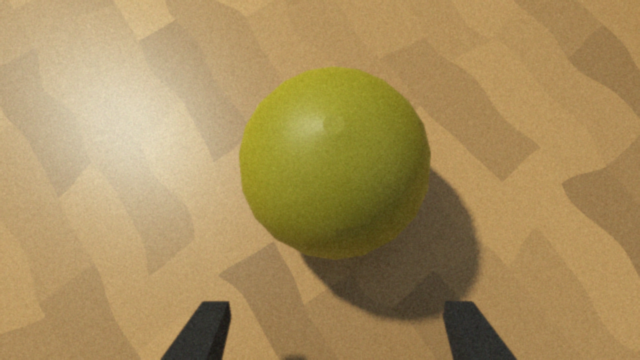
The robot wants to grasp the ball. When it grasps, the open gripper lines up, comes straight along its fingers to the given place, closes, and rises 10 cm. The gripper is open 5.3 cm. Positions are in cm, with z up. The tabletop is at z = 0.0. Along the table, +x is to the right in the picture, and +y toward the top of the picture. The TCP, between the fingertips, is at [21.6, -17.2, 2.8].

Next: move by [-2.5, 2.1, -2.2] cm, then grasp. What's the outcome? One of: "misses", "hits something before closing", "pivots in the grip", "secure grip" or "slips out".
hits something before closing

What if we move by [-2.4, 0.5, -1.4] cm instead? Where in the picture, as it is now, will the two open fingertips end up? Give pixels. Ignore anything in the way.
[160, 291] and [345, 291]

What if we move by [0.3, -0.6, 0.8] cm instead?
[232, 334] and [468, 335]
